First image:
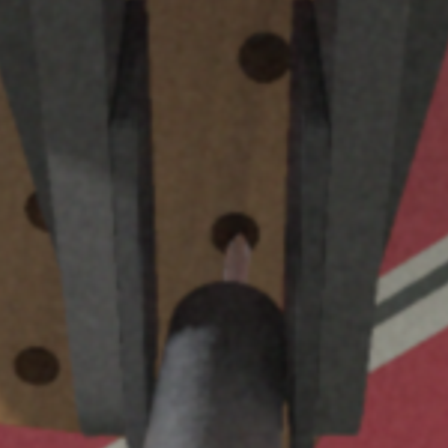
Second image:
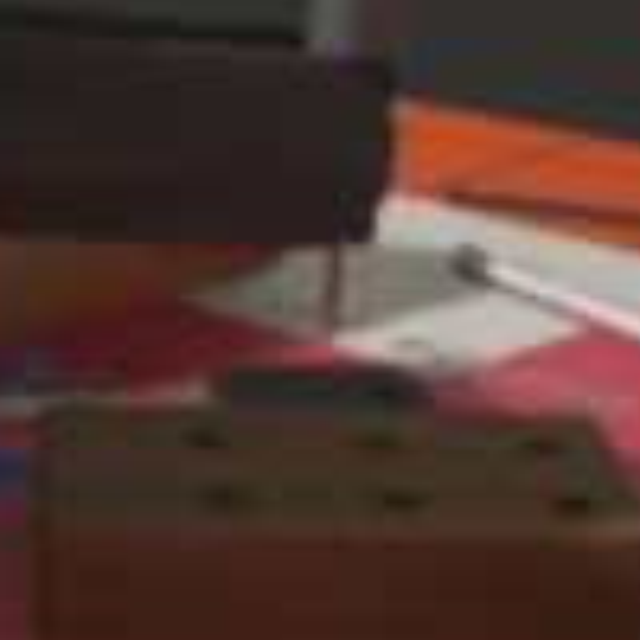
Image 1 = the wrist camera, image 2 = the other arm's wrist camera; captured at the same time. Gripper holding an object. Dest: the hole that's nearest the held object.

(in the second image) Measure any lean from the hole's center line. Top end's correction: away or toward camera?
away
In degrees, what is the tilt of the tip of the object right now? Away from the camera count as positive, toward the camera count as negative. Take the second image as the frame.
+4.0°
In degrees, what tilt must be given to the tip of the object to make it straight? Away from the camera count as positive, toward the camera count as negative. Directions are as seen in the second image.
-4.0°
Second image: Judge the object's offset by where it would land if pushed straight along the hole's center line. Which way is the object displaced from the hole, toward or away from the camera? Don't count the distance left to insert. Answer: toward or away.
toward
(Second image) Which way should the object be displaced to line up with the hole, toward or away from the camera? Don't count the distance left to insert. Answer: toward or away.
away
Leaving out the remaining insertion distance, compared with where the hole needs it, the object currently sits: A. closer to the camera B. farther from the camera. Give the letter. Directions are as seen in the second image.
A
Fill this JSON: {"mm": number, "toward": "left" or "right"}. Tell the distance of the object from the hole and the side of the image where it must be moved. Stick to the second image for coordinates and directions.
{"mm": 5.2, "toward": "right"}
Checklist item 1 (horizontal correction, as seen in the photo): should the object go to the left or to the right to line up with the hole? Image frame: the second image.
Right
